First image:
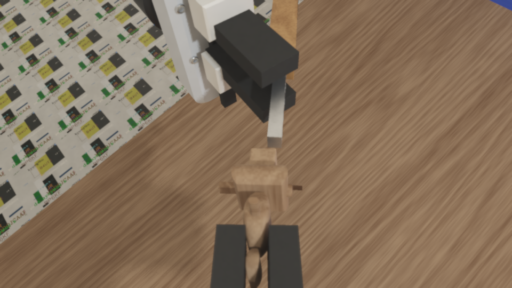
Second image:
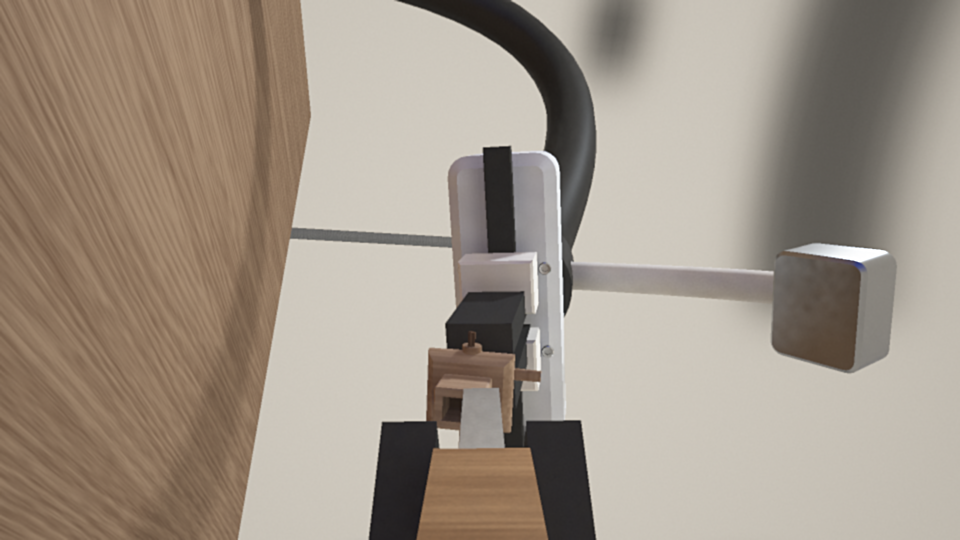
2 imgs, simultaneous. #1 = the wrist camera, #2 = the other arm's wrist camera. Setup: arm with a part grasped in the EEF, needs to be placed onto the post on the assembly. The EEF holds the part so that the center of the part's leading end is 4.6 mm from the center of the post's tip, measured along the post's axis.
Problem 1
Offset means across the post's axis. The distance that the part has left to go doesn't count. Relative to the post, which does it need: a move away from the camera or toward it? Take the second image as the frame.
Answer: toward

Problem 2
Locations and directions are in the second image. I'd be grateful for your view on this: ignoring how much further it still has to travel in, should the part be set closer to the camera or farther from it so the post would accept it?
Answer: closer

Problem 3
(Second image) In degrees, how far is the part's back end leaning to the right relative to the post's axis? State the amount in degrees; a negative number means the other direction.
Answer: 9

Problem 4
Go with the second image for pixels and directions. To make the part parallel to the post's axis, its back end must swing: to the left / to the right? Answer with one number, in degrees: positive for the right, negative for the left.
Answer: -9

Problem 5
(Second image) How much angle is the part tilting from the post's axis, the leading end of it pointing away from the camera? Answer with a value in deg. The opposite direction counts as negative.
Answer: 1

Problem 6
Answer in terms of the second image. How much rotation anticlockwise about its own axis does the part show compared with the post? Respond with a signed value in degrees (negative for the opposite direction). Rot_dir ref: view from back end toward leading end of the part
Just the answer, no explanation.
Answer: 3

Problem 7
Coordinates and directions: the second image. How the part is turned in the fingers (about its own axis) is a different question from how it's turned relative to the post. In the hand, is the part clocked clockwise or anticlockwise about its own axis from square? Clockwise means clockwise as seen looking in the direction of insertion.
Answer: anticlockwise
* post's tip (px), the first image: [274, 142]
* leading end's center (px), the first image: [264, 157]
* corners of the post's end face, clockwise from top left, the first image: [267, 136], [281, 137], [281, 148], [267, 147]
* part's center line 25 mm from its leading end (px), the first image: [259, 208]
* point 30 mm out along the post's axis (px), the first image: [268, 209]
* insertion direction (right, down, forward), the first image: [0.10, -0.84, 0.54]
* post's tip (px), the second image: [481, 400]
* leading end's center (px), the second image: [459, 410]
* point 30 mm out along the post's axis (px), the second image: [481, 366]
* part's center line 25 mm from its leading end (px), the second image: [475, 379]
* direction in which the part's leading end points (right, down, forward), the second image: [-0.15, 0.13, -0.98]
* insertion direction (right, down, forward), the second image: [0.00, 0.12, -0.99]
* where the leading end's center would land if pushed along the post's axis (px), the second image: [458, 416]
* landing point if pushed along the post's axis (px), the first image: [265, 148]

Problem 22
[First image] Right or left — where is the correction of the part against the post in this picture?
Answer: Right

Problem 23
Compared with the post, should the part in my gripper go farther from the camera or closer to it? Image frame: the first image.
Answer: It should go closer to the camera.

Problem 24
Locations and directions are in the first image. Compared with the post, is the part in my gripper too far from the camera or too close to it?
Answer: It's too far from the camera.
